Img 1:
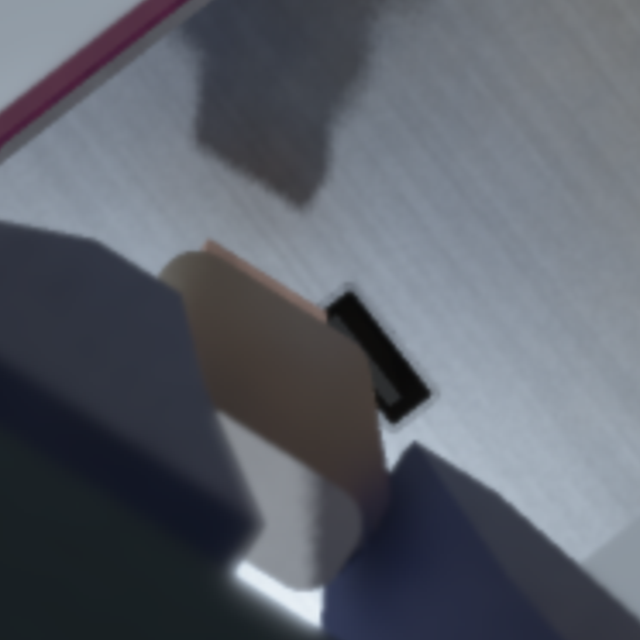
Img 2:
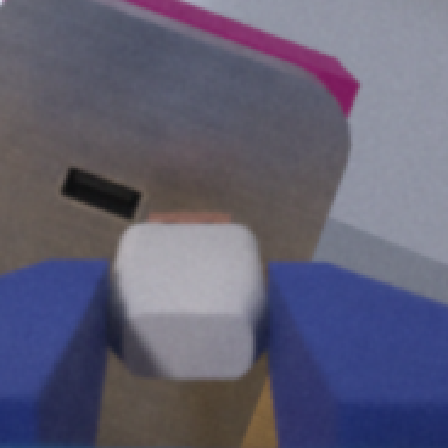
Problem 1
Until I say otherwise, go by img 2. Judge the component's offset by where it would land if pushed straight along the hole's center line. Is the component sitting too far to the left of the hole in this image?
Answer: No
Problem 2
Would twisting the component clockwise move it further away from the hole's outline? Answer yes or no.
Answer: No
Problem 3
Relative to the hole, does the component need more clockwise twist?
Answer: Yes.
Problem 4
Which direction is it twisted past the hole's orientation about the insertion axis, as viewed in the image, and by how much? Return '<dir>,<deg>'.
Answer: counterclockwise,20
